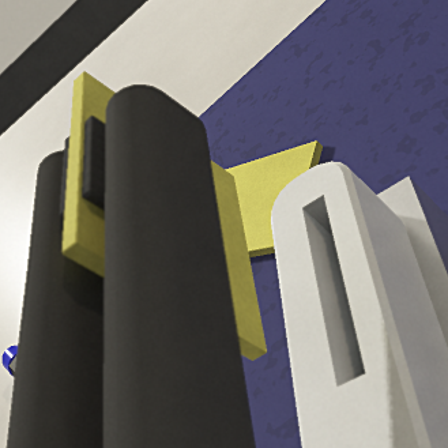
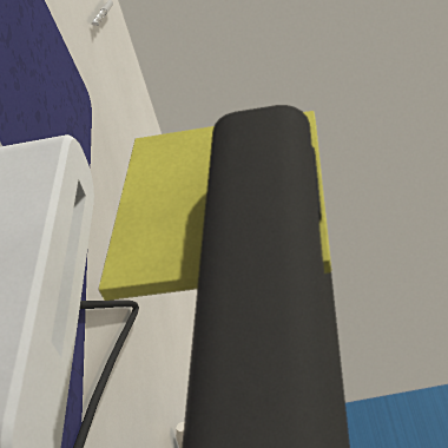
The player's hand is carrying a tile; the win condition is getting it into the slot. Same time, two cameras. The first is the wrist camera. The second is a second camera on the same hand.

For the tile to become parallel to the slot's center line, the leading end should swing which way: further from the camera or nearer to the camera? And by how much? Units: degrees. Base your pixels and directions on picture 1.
nearer, 4 degrees
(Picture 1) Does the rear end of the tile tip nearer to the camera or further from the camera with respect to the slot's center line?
nearer
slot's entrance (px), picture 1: (329, 278)
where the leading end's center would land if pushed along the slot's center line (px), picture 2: (56, 221)
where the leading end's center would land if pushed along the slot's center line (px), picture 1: (287, 296)
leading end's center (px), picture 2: (121, 210)
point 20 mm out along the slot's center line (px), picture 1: (258, 216)
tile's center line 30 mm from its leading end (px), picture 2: (270, 188)
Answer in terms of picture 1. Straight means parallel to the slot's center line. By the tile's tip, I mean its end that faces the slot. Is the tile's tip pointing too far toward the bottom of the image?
No
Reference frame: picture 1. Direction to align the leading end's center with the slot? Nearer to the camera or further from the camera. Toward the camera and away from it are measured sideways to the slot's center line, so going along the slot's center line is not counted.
nearer
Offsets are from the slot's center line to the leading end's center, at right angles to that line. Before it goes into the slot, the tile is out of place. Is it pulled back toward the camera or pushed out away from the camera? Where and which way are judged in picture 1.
Pushed out
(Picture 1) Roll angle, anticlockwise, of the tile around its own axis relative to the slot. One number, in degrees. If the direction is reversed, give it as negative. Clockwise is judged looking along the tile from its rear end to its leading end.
0
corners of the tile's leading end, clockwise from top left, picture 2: (134, 138), (139, 149), (103, 301), (97, 289)
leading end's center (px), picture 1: (243, 258)
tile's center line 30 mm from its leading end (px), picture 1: (120, 179)
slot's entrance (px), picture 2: (70, 258)
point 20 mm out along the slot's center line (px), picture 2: (167, 240)
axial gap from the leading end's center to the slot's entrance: 13 mm
